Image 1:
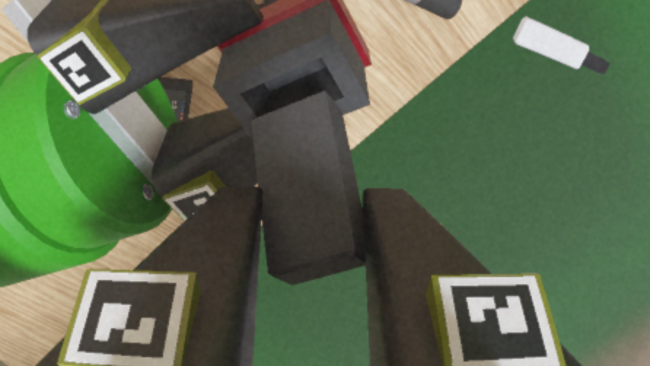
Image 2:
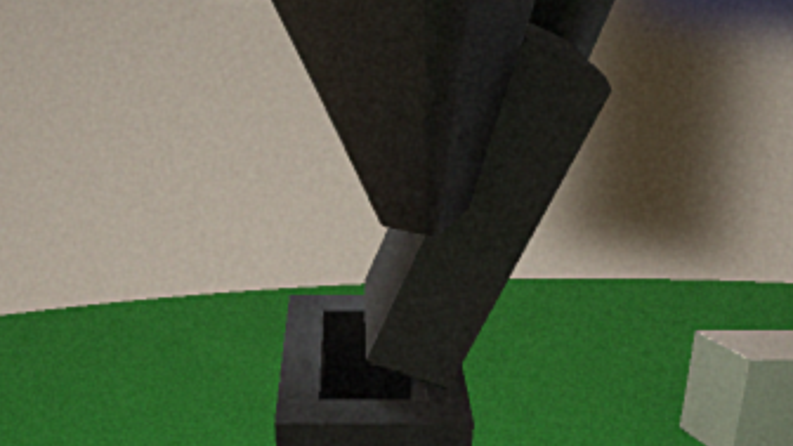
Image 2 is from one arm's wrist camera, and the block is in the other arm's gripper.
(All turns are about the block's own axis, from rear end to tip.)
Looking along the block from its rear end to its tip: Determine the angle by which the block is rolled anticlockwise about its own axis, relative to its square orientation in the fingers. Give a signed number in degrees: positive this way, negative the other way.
+26
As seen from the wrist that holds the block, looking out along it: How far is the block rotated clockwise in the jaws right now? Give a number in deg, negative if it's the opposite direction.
-26
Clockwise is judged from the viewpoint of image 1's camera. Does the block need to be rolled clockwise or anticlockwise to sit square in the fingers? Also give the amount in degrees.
clockwise, 26°
